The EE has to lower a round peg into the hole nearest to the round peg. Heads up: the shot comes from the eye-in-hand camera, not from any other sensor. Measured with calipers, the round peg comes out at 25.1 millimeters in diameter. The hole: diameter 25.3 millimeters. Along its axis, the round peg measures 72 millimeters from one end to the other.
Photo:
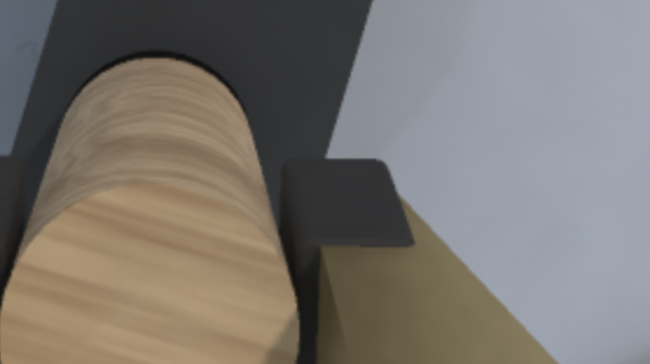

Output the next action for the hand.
It's lined up and straight, so push it straight in.
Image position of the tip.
[155, 156]
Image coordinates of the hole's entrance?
[155, 146]
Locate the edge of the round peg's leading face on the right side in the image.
[253, 155]
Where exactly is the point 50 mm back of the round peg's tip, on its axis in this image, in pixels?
[151, 262]
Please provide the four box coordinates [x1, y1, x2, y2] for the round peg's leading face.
[56, 58, 253, 254]
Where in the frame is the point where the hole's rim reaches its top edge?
[155, 50]
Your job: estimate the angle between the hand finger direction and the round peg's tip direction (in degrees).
8°
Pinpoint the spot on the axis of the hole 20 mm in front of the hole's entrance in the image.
[154, 180]
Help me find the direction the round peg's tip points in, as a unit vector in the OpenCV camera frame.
[-0.05, 0.02, 1.00]
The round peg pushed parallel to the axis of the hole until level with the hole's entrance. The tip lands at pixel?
[155, 146]
